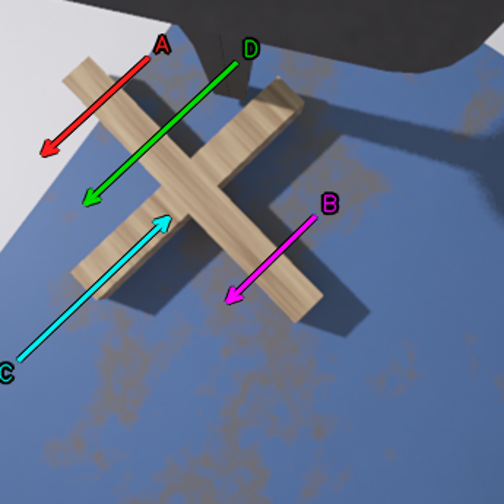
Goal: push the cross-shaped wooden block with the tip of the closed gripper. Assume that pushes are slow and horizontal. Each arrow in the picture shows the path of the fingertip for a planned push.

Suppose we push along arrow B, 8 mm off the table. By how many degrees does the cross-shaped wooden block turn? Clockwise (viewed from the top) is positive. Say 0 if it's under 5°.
27
